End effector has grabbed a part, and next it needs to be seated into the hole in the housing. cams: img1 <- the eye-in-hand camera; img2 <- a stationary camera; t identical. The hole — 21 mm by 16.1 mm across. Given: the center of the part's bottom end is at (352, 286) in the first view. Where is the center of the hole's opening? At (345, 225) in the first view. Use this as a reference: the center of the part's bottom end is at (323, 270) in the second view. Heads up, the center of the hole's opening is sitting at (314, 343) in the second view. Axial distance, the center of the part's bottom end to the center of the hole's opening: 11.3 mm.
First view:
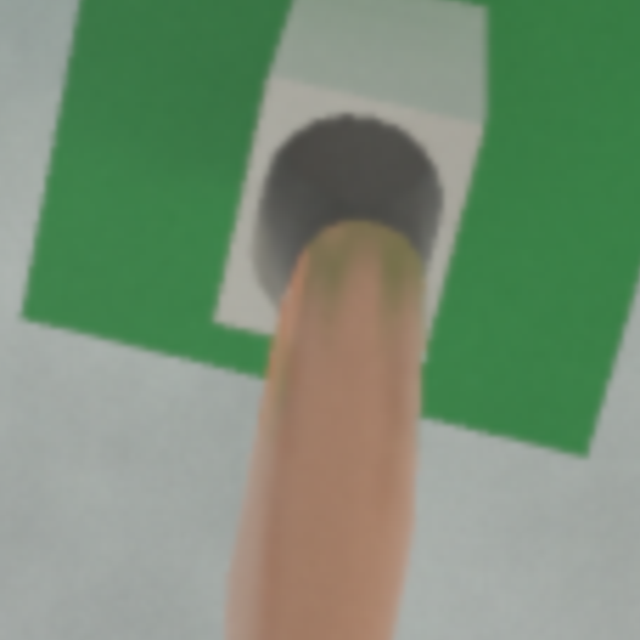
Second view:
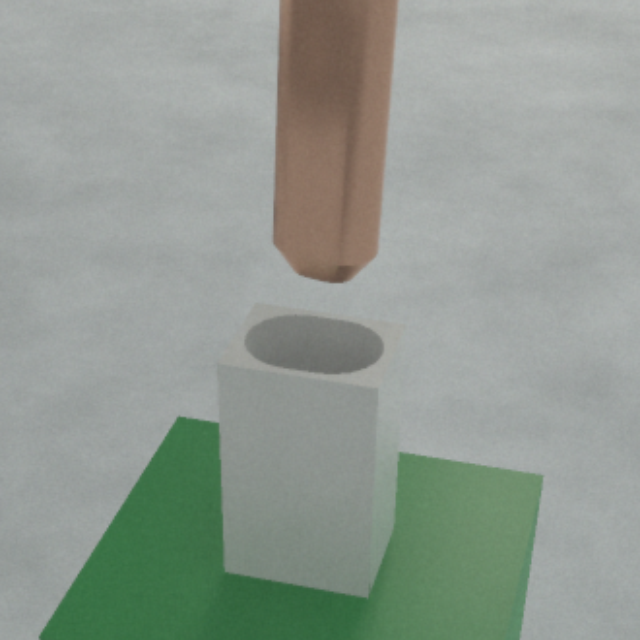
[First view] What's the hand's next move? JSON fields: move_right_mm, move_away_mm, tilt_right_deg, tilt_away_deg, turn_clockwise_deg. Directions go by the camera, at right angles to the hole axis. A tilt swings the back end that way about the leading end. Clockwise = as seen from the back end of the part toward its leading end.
{"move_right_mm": -1.4, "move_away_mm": -1.0, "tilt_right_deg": -1, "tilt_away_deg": -2, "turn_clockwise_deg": -9}
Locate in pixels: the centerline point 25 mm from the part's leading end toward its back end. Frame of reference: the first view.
(335, 422)
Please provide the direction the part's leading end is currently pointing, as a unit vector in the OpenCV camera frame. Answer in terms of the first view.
[0.17, -0.36, 0.92]
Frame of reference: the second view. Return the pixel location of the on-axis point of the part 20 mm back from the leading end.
(331, 135)
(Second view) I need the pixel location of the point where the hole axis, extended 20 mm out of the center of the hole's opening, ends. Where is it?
(316, 218)
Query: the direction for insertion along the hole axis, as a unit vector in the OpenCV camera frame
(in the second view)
[-0.02, 0.78, 0.63]
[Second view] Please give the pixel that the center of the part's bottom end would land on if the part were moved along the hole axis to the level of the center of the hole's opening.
(322, 339)
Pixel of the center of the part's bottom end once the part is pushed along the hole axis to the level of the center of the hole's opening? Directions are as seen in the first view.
(359, 238)
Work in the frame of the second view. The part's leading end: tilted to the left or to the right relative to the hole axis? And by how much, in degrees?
2° left
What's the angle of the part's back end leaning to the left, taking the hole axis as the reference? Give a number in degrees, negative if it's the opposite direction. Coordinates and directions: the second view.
-2
